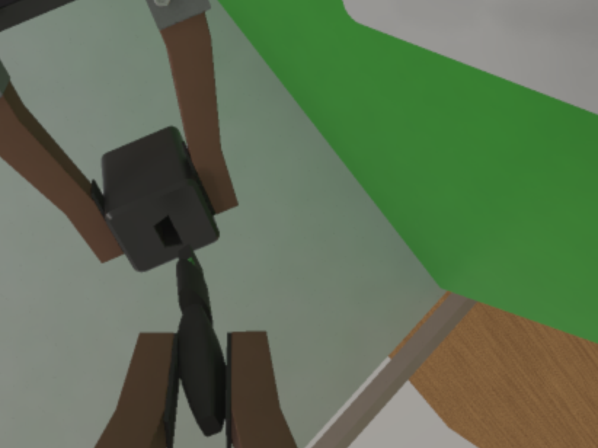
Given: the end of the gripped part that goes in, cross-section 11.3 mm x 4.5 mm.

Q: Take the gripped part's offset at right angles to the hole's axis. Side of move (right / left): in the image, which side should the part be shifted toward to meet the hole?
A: Left
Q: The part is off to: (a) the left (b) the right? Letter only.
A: b
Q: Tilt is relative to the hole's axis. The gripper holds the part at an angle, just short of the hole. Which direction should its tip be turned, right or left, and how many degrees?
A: Left, 5 degrees
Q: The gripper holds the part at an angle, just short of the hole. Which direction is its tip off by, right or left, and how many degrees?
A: Right, 5 degrees
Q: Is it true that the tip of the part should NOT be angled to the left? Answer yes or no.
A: no
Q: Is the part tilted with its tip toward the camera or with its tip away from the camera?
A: It's tilted 4° with its tip away from the camera.
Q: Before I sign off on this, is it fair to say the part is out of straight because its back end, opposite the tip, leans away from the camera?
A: No
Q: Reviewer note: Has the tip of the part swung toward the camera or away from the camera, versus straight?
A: The tip has swung 4° away from the camera.
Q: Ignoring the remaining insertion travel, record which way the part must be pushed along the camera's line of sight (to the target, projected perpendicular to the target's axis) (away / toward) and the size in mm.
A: Away, 1.0 mm
